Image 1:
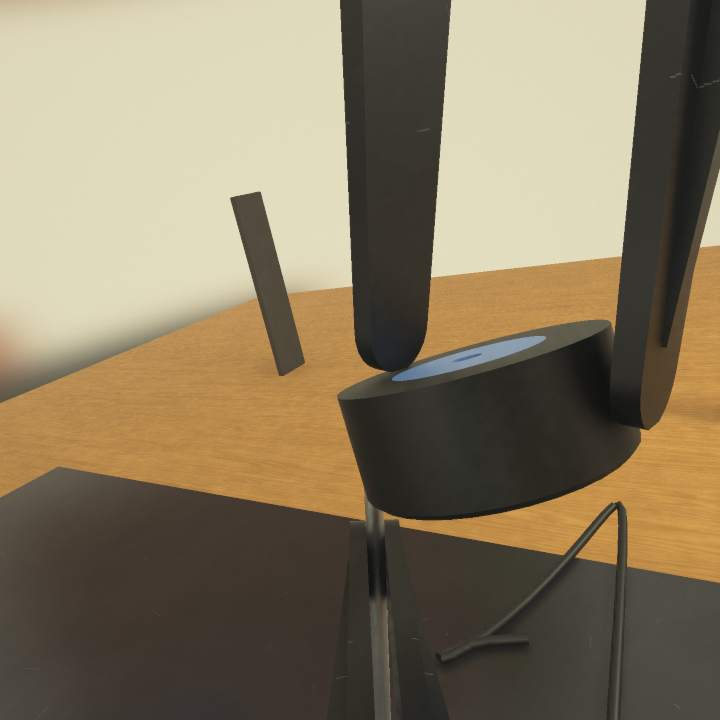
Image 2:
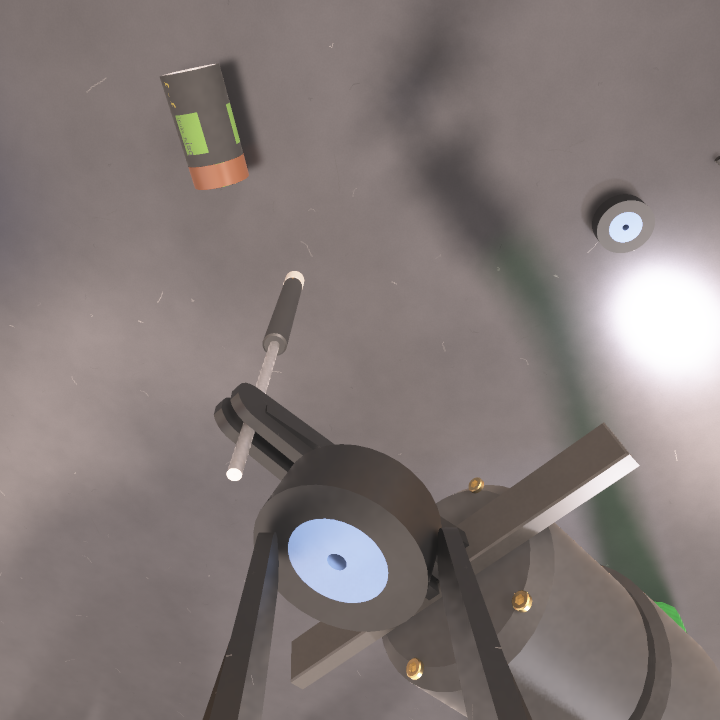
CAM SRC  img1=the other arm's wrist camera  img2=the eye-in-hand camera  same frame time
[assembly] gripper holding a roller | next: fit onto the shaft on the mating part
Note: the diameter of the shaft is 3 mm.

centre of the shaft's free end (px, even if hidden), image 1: (371, 441)
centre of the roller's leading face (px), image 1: (497, 465)
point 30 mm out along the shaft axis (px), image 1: (364, 245)
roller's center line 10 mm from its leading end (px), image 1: (474, 384)
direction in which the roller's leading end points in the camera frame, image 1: [0.28, 0.96, 0.05]
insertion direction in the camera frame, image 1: [0.04, 0.96, 0.26]
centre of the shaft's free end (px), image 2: (234, 474)
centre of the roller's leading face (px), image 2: (359, 513)
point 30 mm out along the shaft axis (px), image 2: (197, 593)
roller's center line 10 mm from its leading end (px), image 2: (342, 549)
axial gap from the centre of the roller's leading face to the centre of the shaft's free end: 5.3 mm
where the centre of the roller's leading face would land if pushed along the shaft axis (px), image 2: (359, 496)
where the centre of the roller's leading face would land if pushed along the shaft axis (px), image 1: (496, 505)
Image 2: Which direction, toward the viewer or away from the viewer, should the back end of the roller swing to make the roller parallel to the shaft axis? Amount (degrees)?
toward, 4 degrees
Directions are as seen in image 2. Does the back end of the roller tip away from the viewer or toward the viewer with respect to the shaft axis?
away
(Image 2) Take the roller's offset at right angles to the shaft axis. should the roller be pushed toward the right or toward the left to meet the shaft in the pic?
toward the left
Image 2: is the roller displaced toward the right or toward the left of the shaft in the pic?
toward the right
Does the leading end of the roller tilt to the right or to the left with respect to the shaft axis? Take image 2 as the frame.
right
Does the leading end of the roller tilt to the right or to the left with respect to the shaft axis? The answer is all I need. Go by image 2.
right
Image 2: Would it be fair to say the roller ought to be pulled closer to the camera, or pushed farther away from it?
pulled
